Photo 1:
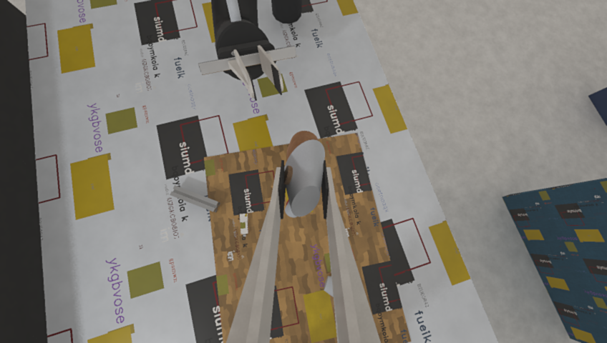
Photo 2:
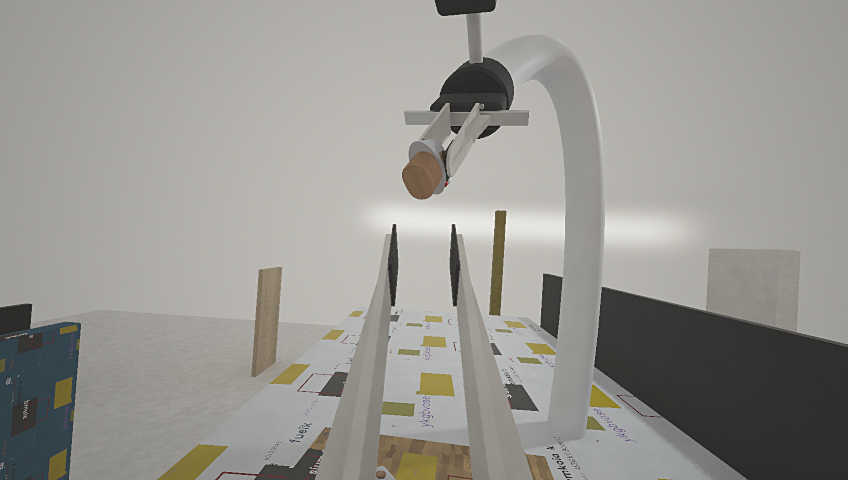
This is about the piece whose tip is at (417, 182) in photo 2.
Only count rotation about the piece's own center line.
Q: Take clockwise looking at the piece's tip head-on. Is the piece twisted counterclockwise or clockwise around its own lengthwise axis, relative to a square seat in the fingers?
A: Counterclockwise
